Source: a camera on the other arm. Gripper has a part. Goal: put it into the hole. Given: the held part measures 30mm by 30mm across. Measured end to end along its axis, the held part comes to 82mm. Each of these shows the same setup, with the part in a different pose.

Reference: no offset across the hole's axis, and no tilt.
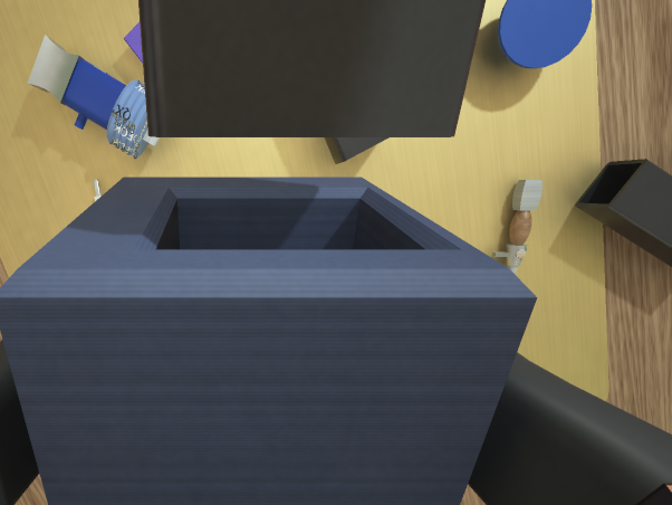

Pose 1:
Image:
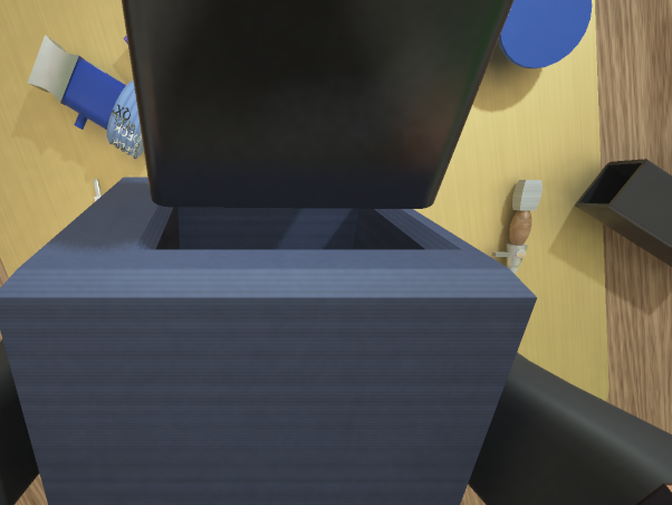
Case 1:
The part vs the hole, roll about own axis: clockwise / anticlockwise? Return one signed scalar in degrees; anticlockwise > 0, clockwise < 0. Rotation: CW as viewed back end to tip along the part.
-1.8
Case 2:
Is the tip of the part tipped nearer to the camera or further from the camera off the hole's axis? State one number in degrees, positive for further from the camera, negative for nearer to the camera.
+20.1
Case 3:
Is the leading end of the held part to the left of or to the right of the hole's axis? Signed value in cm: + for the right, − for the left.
0.00
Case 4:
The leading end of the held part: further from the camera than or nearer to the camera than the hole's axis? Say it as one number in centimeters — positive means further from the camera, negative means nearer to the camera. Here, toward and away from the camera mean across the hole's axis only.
-0.01
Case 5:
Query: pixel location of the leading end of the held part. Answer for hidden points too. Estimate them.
x=283, y=140
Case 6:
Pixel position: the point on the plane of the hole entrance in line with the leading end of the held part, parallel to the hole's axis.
x=279, y=211

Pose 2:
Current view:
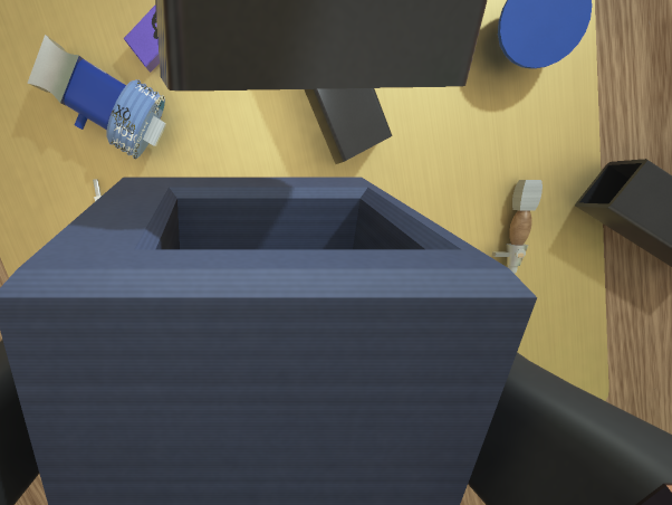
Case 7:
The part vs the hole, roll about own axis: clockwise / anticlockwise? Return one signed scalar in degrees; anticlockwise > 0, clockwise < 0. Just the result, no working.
+8.4
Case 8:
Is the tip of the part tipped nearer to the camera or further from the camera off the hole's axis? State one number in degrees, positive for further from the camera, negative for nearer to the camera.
+3.7
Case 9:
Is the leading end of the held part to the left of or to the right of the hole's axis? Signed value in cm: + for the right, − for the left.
-0.01
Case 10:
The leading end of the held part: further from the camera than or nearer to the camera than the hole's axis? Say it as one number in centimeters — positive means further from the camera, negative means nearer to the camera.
+0.21
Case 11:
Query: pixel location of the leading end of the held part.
x=286, y=80
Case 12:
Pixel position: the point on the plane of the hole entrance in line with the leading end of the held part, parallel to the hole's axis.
x=279, y=207
